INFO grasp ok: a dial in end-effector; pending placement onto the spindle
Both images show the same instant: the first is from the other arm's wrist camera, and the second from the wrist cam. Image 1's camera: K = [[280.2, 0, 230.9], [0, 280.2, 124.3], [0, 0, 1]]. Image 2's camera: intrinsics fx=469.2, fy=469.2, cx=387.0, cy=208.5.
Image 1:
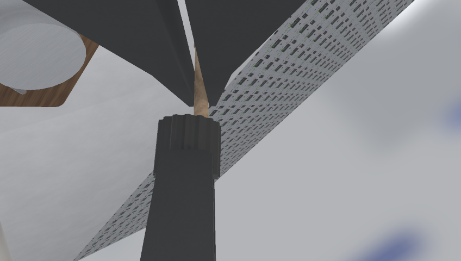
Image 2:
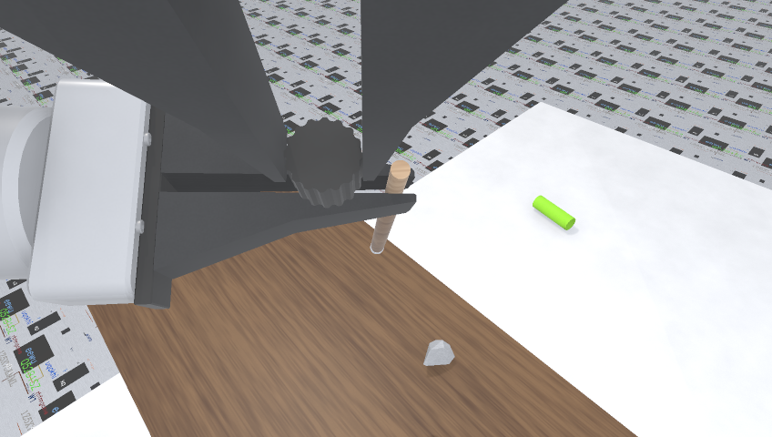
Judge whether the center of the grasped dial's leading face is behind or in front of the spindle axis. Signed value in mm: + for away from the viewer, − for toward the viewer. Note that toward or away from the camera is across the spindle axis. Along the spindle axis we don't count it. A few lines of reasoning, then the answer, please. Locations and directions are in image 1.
Image 1: leading end at (190, 125), spindle at (200, 136)
Image 2: leading end at (328, 174), spindle at (400, 169)
Let g be the gap along the axis, d the offset away from image 1's camera, and s the offset to the right in image 1
s ≈ -4.9 mm
In image 1 it looks -4.5 mm out along the axis: 0.96 g + 0.27 d = -4.5
In image 2 it looks -24.6 mm across the axis (right is positive): 0.97 d - 0.23 s = -24.6
Solving: g = 2.8 mm, d = -26.5 mm
=> -26.5
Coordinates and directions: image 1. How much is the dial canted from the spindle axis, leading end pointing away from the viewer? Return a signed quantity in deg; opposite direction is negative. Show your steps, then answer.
If it were straight, the dial would be seen about 72° from end-on
It's seen about 71° from end-on
Its rear end leans 72 - 71 = 1° toward the viewer, so its leading end points away from the viewer
=> 1
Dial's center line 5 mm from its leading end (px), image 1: (189, 137)
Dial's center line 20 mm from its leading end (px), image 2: (323, 154)
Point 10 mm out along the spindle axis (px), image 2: (403, 159)
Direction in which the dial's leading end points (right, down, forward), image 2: [-0.05, 0.23, 0.97]
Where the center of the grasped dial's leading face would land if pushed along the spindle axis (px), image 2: (328, 176)
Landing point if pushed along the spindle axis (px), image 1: (190, 119)
